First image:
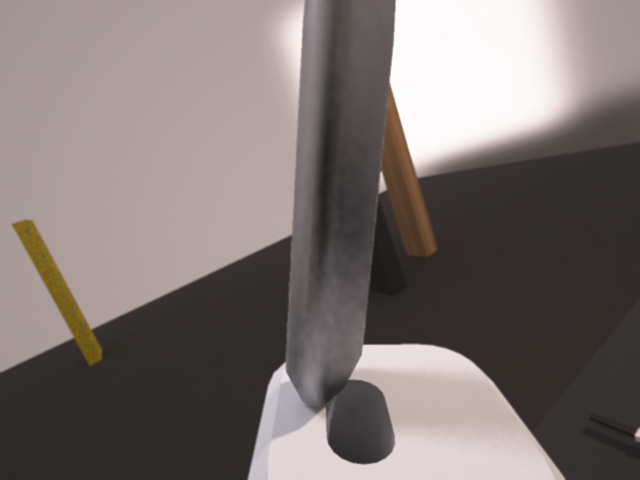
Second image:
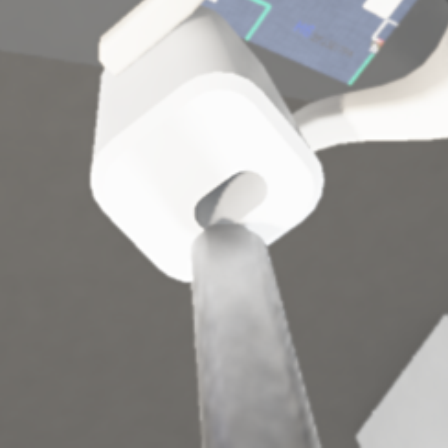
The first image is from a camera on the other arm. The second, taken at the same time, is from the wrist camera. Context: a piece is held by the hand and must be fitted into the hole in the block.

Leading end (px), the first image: x=323, y=389
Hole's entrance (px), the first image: x=357, y=415
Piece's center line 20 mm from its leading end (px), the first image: x=336, y=220
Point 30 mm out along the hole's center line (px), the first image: x=359, y=117
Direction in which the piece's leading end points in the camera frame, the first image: [-0.06, 0.97, 0.23]
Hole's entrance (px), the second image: x=230, y=201
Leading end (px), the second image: x=225, y=234
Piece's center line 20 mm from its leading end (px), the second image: x=240, y=326
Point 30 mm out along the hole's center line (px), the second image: x=275, y=363
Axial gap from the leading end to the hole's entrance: 0 mm
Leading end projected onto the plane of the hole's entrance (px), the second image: x=225, y=232
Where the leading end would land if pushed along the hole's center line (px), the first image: x=323, y=392
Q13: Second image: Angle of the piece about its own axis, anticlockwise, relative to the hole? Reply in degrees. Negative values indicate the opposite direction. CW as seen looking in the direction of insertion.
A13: -37.6
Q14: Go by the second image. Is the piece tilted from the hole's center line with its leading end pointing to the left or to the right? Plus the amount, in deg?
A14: 2.2 degrees right
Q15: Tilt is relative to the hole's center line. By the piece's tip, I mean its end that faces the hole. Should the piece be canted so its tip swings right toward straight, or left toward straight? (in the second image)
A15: Left
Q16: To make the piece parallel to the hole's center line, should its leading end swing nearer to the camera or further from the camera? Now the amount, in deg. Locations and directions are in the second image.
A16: 4.3 degrees nearer
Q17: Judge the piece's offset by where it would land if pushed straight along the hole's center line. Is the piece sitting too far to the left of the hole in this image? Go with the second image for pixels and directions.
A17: Yes
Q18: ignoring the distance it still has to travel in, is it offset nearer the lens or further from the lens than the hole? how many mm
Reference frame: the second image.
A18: further from the lens, 5 mm
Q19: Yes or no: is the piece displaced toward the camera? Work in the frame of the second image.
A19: No
